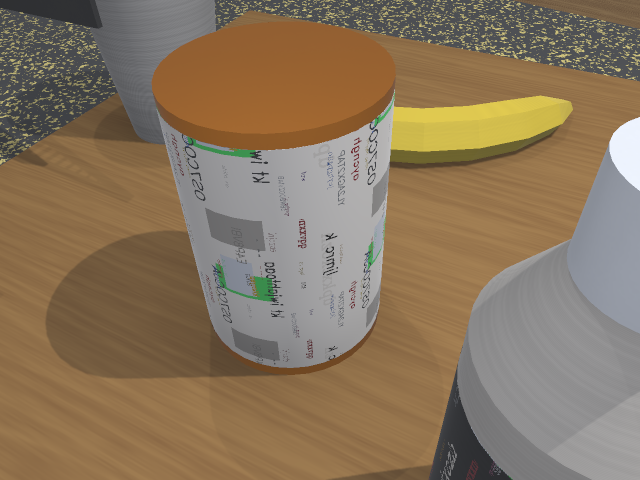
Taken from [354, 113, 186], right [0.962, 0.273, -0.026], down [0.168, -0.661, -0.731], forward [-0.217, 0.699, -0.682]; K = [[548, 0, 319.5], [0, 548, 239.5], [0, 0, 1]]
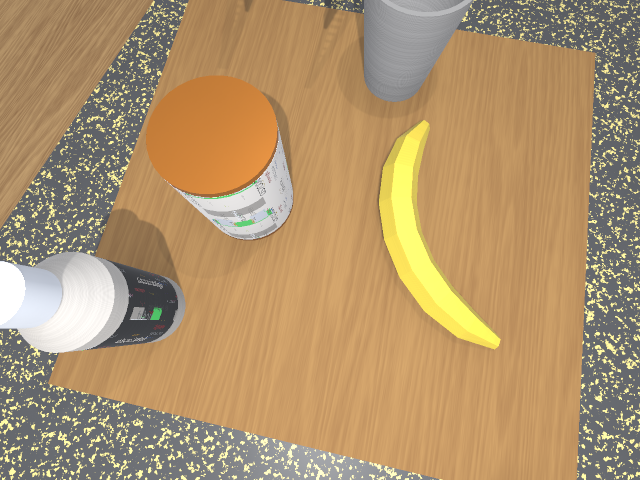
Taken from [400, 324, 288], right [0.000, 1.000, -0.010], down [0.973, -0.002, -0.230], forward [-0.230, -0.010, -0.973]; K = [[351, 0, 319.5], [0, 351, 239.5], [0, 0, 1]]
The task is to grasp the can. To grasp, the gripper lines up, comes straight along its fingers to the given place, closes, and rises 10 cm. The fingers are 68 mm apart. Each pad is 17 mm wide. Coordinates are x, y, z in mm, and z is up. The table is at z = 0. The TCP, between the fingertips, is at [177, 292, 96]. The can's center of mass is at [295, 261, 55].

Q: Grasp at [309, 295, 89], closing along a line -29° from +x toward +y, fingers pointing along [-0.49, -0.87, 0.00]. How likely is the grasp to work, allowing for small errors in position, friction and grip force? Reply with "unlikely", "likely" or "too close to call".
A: unlikely
